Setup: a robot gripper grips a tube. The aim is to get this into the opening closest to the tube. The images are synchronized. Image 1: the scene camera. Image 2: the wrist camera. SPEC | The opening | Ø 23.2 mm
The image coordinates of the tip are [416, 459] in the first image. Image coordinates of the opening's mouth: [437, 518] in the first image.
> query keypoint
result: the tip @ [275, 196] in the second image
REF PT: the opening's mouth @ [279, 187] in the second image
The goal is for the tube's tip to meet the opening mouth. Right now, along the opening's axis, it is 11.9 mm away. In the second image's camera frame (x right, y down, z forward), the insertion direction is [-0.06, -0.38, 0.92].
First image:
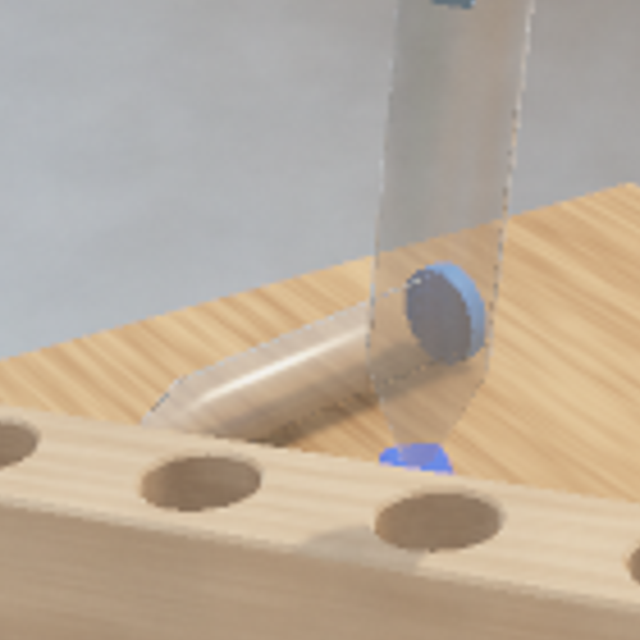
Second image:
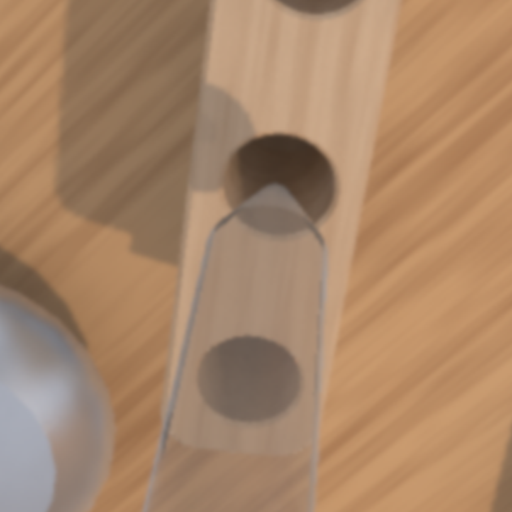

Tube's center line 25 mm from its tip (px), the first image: [429, 336]
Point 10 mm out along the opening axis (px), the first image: [435, 469]
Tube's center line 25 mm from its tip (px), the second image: [264, 275]
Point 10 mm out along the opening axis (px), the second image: [277, 208]
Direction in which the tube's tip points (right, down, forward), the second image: [-0.02, -0.50, 0.86]
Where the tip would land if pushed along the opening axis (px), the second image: [277, 171]
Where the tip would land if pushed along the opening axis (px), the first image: [418, 517]

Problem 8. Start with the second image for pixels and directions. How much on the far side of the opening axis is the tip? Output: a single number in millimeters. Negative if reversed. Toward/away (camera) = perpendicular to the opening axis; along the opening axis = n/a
-3.4

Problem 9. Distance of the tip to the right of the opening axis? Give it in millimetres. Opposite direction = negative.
-0.6

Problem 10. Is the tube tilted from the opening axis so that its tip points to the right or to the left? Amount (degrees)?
Right, 1°

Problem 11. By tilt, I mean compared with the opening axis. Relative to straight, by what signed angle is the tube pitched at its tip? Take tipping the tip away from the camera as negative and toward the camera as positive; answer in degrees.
+8°

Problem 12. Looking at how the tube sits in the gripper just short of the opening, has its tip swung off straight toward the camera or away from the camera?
Its tip has swung 8° toward the camera.
